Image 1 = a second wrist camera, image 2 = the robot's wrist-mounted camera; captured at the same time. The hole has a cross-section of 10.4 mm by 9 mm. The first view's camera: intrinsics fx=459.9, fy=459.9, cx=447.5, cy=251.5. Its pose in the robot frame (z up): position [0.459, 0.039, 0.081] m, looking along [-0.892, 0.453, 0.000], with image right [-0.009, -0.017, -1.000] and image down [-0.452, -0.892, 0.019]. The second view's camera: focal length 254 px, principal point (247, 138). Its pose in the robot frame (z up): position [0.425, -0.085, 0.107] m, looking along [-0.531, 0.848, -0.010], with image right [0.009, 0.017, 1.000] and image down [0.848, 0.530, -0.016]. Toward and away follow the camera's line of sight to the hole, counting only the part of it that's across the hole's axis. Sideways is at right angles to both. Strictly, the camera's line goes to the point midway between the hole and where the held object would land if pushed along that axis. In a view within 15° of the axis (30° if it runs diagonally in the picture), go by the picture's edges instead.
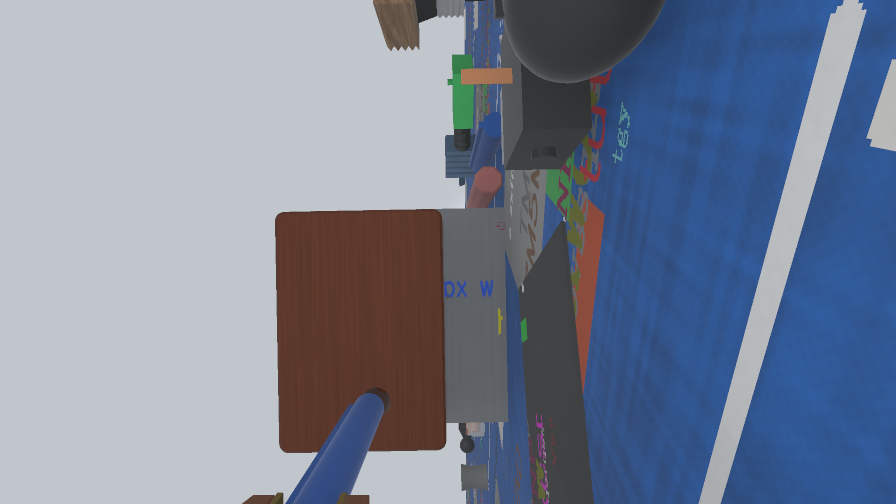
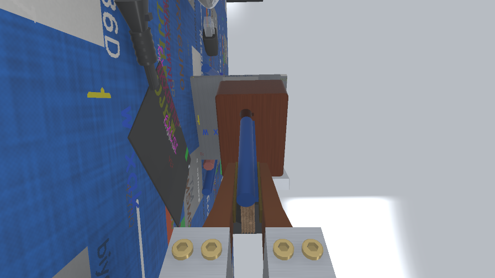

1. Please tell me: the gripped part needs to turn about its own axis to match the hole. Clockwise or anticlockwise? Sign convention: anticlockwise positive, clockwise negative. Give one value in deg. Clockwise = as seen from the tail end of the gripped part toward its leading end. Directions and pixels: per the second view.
1
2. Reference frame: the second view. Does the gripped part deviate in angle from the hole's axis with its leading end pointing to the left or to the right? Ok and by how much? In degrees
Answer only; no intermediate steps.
0°
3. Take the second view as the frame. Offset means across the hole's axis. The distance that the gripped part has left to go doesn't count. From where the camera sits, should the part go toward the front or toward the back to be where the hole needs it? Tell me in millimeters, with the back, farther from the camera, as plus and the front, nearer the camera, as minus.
-1.4 mm
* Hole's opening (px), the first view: (375, 402)
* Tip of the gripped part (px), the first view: (369, 408)
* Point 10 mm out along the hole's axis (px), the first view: (370, 413)
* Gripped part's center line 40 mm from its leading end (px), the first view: (334, 476)
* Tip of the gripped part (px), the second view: (246, 122)
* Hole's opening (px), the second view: (245, 114)
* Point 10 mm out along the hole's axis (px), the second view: (245, 120)
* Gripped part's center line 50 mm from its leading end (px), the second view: (246, 165)
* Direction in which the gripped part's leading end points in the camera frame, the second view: [0.00, -0.52, 0.86]
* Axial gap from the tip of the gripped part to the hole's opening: 9.4 mm
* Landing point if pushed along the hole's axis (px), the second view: (246, 116)
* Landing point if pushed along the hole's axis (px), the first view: (374, 397)
